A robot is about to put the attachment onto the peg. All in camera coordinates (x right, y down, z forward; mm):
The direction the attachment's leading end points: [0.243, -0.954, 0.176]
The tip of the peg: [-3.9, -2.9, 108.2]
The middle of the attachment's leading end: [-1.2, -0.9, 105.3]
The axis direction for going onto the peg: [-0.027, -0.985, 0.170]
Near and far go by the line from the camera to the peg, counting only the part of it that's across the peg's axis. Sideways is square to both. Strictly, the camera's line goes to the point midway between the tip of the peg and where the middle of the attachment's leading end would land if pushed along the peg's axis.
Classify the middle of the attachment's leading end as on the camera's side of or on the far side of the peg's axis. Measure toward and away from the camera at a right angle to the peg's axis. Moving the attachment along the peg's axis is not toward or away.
camera's side

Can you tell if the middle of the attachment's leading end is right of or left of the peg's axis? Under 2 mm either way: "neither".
right

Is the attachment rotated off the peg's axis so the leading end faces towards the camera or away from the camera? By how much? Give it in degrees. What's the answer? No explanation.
0 deg

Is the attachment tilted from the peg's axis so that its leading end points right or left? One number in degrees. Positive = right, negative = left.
16
